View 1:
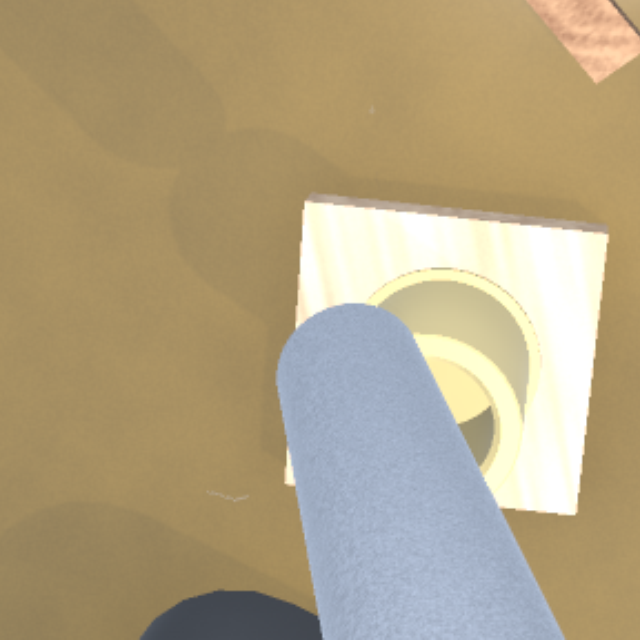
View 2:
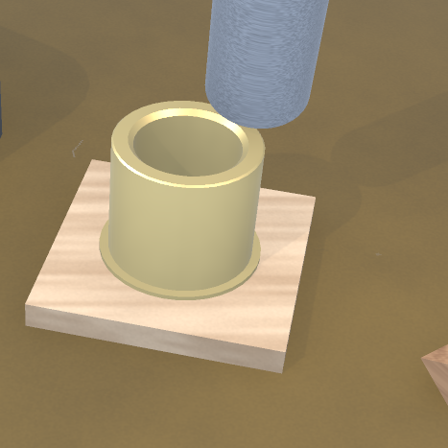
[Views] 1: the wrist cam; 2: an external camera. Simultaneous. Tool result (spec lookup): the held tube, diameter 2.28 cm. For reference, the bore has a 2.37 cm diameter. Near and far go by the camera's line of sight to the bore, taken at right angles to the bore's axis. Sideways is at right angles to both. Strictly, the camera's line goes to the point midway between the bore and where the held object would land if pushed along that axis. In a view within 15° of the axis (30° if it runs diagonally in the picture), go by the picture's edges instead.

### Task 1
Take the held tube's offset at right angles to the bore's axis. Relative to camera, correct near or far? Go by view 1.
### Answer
Far
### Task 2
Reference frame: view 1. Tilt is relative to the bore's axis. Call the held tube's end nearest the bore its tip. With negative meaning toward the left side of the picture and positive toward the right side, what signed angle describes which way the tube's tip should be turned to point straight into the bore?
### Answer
+16°
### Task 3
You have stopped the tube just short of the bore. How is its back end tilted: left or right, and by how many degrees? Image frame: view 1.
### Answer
Right, 16°
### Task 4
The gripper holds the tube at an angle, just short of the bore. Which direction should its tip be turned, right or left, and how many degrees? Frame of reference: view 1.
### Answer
Right, 16 degrees
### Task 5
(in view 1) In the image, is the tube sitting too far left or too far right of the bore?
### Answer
Left
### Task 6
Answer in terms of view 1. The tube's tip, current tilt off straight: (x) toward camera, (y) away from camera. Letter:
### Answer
y
